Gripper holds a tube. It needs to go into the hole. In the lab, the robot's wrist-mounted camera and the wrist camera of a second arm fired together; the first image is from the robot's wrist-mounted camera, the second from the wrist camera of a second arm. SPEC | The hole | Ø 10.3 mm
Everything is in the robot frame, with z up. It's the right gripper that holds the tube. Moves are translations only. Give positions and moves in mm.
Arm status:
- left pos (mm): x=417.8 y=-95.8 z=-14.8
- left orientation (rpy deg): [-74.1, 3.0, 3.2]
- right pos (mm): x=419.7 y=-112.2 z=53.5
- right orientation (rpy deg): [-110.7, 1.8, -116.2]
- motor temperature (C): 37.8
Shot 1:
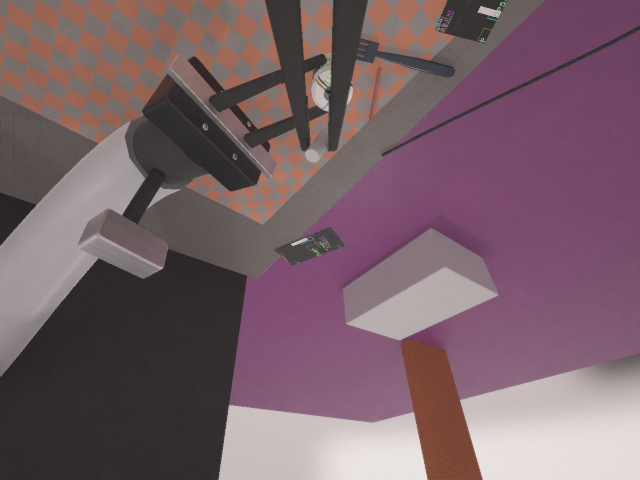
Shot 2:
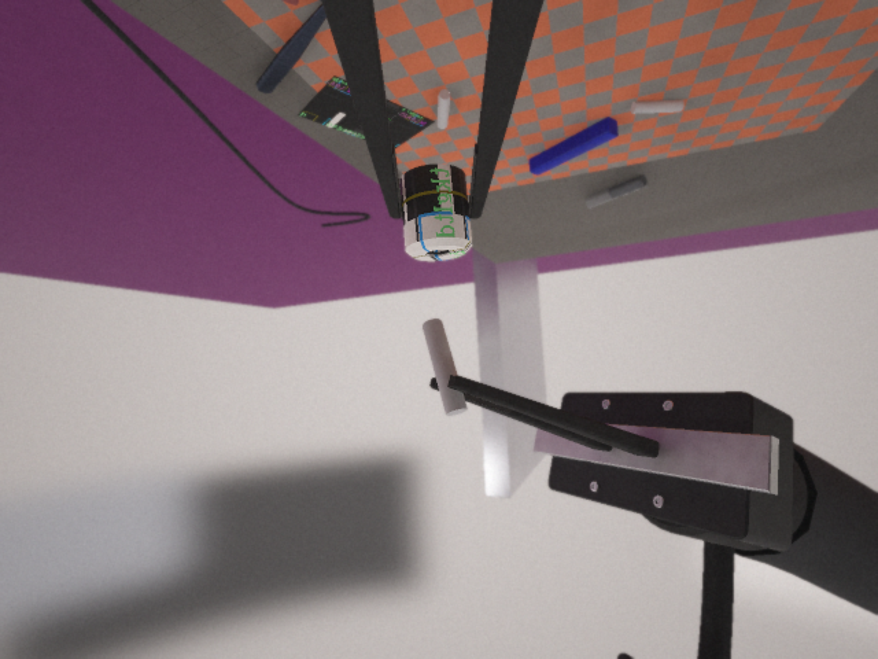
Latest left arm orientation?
[-74.1, 3.0, 3.2]

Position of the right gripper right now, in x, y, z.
x=419.7 y=-112.2 z=53.5

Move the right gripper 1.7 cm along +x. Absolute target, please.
x=436.7 y=-112.2 z=53.5
